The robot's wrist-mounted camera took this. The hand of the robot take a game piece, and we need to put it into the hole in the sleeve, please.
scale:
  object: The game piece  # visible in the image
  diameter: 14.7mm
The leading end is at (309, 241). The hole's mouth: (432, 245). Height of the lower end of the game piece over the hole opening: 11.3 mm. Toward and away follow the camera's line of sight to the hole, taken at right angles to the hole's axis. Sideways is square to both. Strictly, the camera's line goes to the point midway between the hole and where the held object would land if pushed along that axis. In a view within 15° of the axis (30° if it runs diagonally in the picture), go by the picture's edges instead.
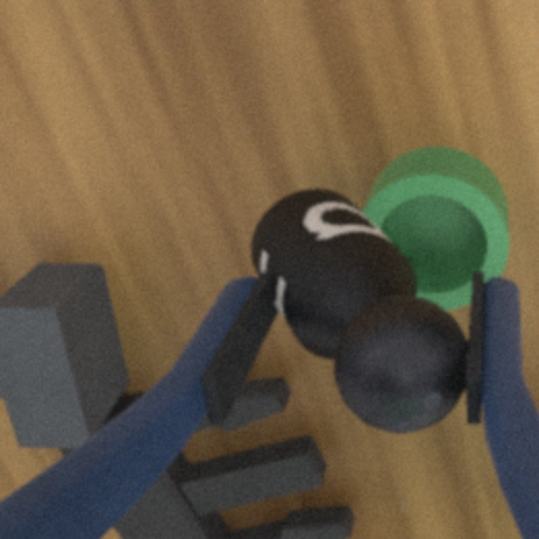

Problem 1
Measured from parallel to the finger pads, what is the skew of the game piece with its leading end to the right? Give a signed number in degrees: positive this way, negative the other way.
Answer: -30.2
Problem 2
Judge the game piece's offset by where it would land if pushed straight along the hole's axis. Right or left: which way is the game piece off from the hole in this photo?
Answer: It's off to the left.
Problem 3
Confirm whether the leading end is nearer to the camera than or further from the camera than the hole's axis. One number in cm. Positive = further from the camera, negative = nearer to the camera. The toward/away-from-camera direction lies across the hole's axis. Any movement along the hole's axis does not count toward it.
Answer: -0.1
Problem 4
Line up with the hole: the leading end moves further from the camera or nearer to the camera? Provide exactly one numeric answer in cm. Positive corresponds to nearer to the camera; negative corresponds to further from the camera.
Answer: -0.1
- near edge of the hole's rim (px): (450, 198)
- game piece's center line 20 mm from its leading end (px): (367, 317)
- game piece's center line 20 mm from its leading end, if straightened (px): (265, 328)
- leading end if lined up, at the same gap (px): (425, 285)
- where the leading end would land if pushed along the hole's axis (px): (327, 205)
